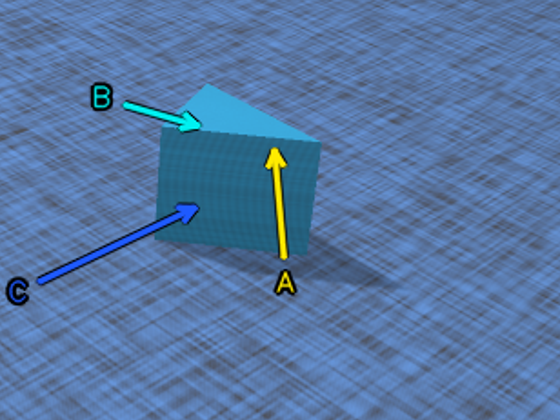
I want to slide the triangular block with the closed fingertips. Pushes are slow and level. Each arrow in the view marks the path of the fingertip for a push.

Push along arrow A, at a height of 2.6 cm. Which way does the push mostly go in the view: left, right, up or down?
up

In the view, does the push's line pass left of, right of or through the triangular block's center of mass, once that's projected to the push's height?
Right of it

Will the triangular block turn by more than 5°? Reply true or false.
true
